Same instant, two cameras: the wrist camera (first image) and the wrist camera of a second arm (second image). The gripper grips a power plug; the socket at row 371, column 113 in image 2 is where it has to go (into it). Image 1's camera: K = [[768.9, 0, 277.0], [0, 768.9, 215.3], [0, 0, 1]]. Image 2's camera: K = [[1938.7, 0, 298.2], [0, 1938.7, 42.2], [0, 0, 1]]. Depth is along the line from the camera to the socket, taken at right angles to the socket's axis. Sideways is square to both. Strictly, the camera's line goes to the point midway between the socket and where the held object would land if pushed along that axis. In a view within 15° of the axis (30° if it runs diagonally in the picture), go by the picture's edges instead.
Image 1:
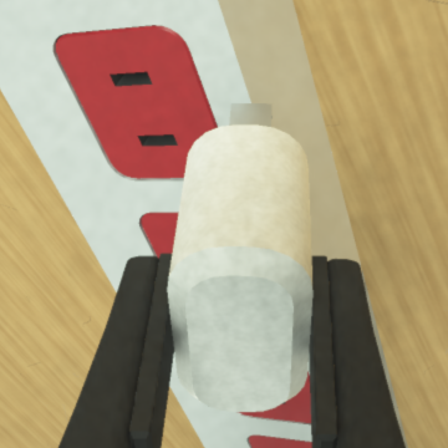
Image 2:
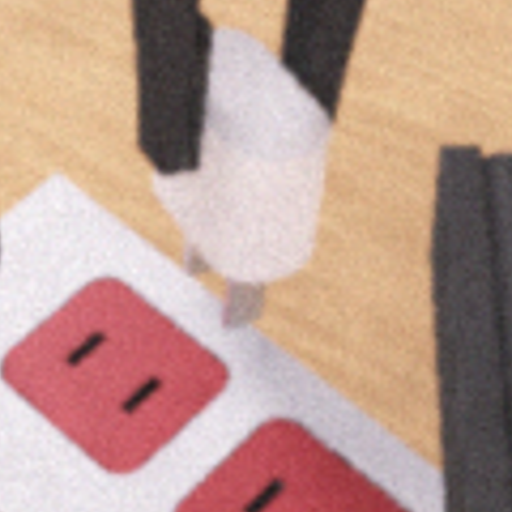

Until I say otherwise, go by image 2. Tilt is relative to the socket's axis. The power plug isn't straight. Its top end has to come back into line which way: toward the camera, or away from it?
toward
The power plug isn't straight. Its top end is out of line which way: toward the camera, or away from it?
away
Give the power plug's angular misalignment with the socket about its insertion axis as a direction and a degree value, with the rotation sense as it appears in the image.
clockwise 15 deg
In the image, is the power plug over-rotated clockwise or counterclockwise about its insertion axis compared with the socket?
clockwise
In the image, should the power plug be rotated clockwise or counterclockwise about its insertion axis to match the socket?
counterclockwise
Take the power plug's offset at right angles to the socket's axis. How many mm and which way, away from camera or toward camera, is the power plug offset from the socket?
6.2 mm away from the camera.
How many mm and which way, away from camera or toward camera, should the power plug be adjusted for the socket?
6.2 mm toward the camera.
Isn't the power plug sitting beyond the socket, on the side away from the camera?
Yes
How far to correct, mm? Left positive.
19.0 mm
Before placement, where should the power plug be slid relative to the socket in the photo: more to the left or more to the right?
It should be slid more to the left.
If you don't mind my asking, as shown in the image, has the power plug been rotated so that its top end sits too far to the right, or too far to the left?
Its top end sits 14° too far to the right.
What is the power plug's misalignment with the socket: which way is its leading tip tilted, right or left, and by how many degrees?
Left, 14 degrees
